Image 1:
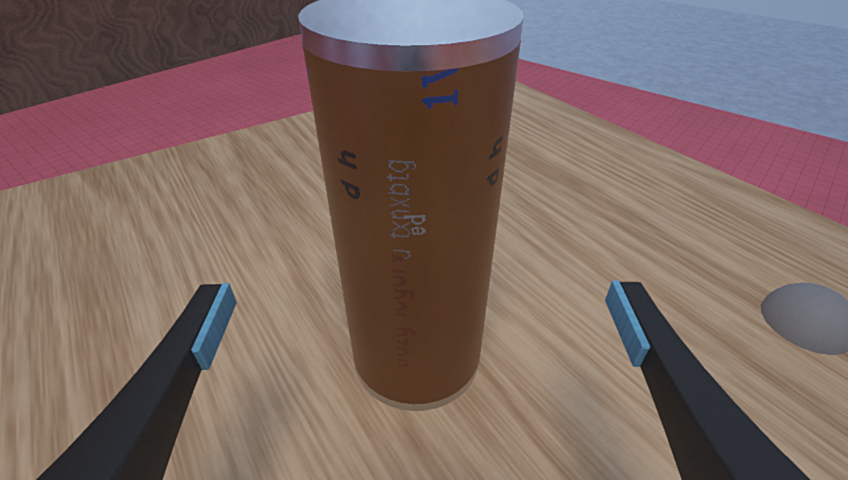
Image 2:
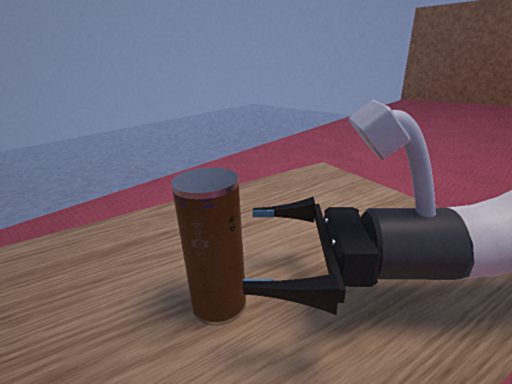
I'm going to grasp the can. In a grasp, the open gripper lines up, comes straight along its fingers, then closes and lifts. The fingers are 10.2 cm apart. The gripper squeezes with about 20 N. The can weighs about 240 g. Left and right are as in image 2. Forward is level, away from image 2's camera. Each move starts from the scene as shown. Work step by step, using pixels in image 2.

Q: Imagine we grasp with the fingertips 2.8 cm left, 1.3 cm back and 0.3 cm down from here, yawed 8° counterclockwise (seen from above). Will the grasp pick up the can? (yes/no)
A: Open fingertips: (217, 224) and (213, 300)
Their height above the table: 6.8 cm
Way in: clear.
The fingers overlap it by 2.4 cm from their tips.
Width at the pads: 5.1 cm
Once gripped, the pads press on it about 10° from head-on.
Weight: about 240 g
Center of mass: (213, 247)
The pads can hold that.
Answer: yes

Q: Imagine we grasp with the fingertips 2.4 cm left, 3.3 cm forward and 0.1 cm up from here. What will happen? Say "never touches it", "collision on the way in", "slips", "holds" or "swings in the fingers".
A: Open fingertips: (216, 254) and (231, 199)
Their height above the table: 7.2 cm
Way in: a finger hits the can at (232, 258).
Answer: collision on the way in

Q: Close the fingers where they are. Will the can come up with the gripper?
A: Open fingertips: (243, 283) and (252, 214)
Their height above the table: 7.1 cm
Way in: clear.
Between the pads: nothing. They close 0.5 cm short of it.
Answer: No.

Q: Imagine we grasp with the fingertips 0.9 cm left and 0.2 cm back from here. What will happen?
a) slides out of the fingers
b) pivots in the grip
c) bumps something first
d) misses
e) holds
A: Open fingertips: (230, 284) and (243, 215)
Their height above the table: 7.2 cm
Way in: clear.
The fingers overlap it by 0.4 cm from their tips.
They meet a corner or a slope.
That's too steep for friction to hold.
Answer: a

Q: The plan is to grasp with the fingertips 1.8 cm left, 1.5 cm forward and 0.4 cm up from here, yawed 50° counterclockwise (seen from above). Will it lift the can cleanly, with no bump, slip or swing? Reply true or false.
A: Open fingertips: (196, 213) and (270, 252)
Their height above the table: 7.5 cm
Way in: clear.
The fingers overlap it by 0.6 cm from their tips.
They meet a corner or a slope.
That's too steep for friction to hold.
Answer: false

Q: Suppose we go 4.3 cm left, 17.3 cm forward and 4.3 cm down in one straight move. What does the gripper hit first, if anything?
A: Path of the gripper's tip: (248, 242) to (223, 199)
Height above the table: 7.1 cm to 2.9 cm
After 3.7 cm, a finger hits the can at (235, 265).
Answer: The can

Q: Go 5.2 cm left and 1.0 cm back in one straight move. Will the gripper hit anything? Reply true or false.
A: Path of the gripper's tip: (248, 242) to (188, 251)
Height above the table: 7.1 cm to 7.1 cm
Nothing is in the way.
Answer: false

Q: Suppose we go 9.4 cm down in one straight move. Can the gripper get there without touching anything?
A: Path of the gripper's tip: (248, 242) to (252, 319)
Height above the table: 7.1 cm to -2.3 cm
After 4.2 cm, the body of the gripper hits the table at (360, 304).
Answer: No.
